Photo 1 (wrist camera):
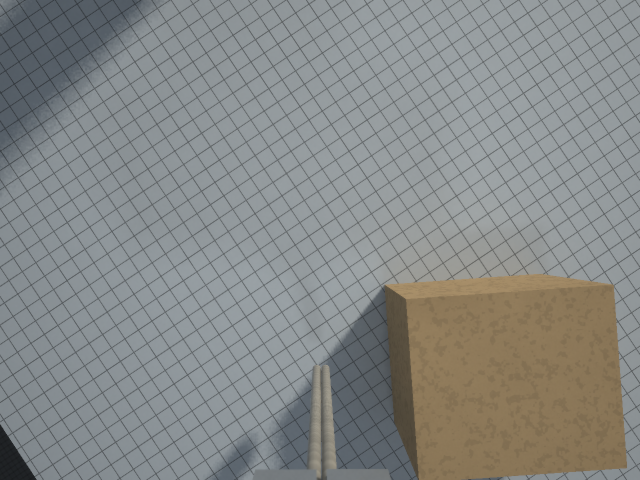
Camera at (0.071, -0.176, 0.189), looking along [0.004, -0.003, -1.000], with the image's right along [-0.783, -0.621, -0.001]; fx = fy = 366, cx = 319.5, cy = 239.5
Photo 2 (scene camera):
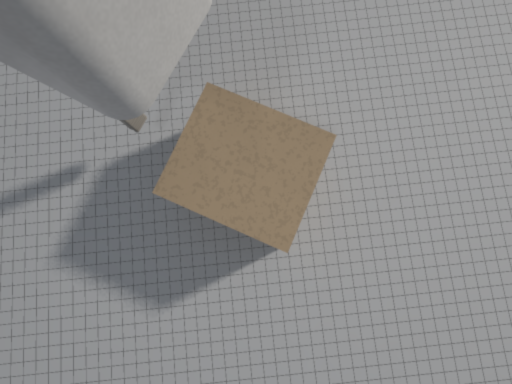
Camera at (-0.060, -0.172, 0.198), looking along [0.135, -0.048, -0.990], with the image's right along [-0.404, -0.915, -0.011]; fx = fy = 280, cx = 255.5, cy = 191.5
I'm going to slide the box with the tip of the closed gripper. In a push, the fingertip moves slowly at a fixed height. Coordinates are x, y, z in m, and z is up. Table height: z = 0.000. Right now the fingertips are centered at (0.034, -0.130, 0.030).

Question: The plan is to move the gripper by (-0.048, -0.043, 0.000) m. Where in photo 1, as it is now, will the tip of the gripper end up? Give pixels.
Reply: (470, 369)

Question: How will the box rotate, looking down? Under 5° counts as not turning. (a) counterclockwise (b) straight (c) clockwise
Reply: b

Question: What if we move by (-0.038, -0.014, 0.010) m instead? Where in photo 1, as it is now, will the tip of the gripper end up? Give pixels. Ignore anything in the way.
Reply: (415, 418)
